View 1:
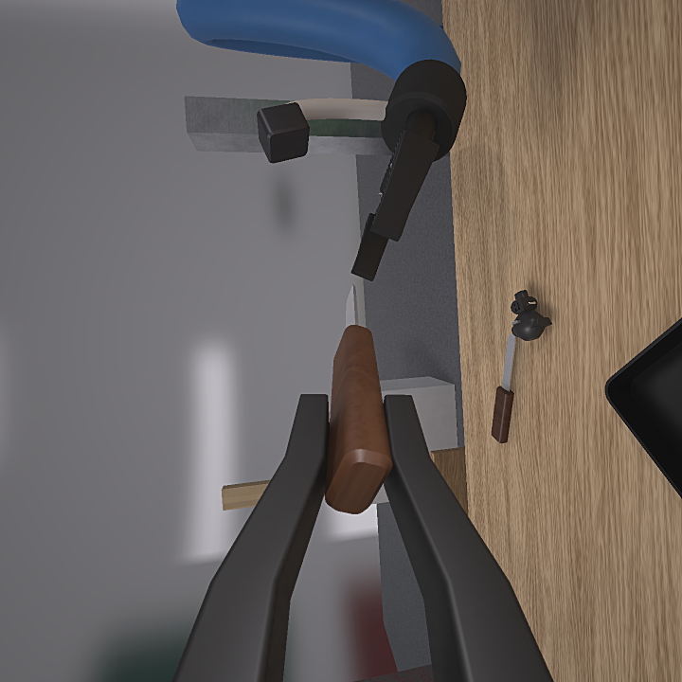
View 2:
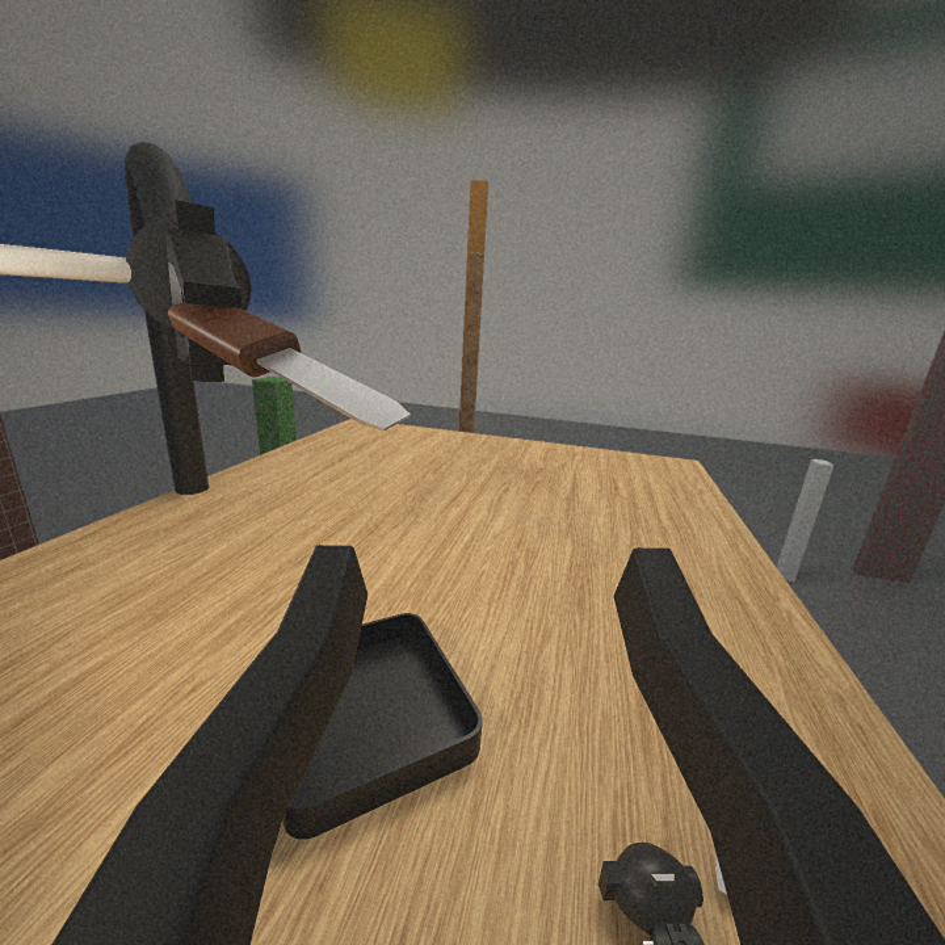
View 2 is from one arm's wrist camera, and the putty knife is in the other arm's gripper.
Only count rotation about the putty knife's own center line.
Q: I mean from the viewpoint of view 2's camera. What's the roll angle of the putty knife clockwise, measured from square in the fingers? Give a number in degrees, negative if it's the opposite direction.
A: -18
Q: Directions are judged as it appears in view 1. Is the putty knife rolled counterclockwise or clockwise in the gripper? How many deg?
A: clockwise, 18°
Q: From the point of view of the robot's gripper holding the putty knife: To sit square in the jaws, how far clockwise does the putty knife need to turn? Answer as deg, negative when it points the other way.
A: -18
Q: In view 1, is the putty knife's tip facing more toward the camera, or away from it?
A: away
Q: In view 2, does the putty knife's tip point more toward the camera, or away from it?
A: toward
